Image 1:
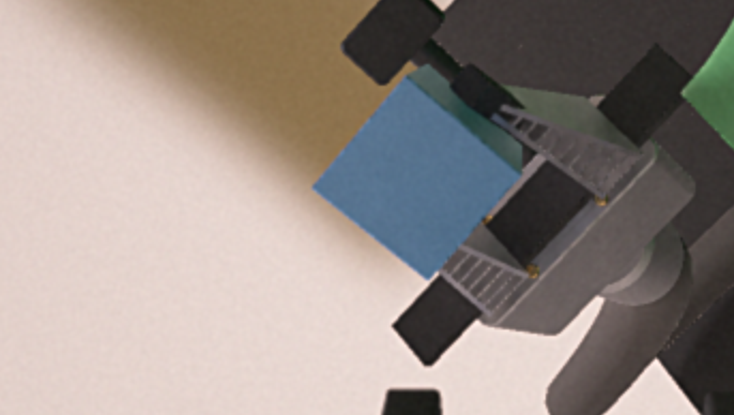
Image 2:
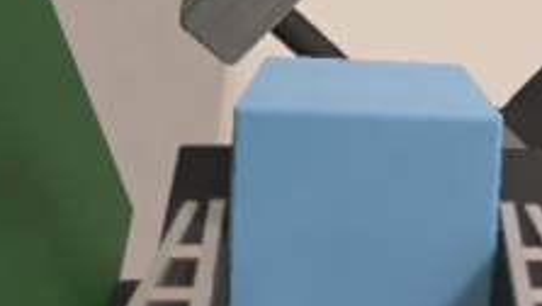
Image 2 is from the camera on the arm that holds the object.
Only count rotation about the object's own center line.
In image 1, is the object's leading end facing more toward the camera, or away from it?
toward
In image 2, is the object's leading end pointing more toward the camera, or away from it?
away
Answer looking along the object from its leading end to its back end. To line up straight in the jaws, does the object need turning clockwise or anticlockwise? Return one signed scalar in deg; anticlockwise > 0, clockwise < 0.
-2
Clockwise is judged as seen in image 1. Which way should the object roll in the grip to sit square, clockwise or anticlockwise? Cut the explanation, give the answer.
clockwise
